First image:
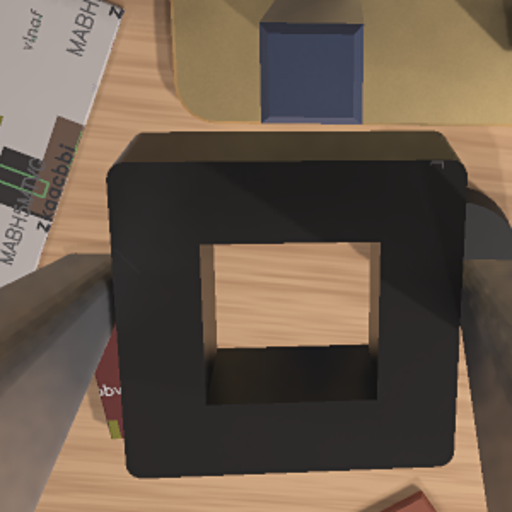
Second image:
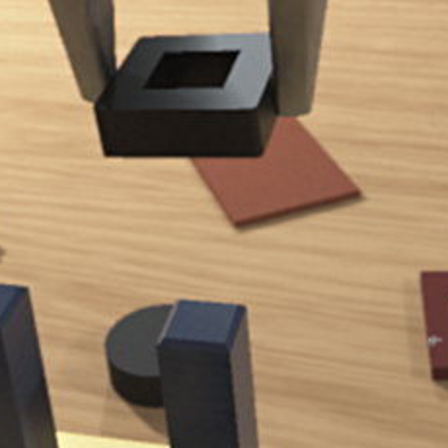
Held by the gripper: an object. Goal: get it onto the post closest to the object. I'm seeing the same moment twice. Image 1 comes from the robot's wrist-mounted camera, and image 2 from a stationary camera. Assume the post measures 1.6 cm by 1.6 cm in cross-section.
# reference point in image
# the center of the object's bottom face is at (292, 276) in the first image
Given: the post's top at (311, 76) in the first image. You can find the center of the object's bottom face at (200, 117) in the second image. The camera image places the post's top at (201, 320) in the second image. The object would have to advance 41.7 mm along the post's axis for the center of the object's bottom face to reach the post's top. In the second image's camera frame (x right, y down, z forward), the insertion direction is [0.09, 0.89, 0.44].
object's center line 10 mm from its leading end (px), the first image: (291, 319)
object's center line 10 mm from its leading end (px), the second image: (193, 74)
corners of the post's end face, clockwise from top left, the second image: (180, 298), (238, 303), (224, 342), (163, 337)
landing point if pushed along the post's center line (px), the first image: (310, 160)
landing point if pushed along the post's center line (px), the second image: (217, 281)
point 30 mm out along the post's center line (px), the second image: (188, 200)
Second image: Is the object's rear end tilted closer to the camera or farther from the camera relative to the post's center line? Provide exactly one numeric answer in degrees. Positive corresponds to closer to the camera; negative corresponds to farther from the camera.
0.3
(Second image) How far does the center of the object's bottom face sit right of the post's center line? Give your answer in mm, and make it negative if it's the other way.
4
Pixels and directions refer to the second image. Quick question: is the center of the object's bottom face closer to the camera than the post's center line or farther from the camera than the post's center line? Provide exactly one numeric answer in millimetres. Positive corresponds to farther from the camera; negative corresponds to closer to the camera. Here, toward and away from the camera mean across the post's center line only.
13
